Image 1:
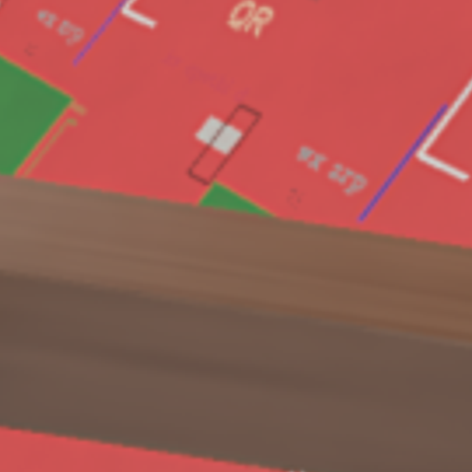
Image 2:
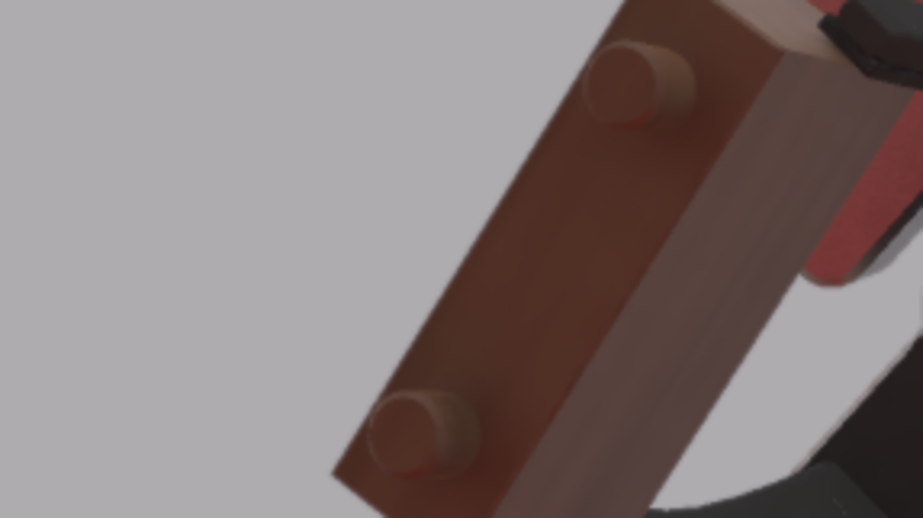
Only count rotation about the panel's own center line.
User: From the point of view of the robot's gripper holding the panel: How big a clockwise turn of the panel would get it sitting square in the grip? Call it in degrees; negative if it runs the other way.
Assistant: -9.4
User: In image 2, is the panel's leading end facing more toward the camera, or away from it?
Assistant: toward
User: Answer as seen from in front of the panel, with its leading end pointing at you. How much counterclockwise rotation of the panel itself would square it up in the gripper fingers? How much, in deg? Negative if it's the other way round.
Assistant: -9.4
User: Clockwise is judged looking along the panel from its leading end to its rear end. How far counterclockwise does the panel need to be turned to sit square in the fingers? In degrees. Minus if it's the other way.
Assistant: -9.4
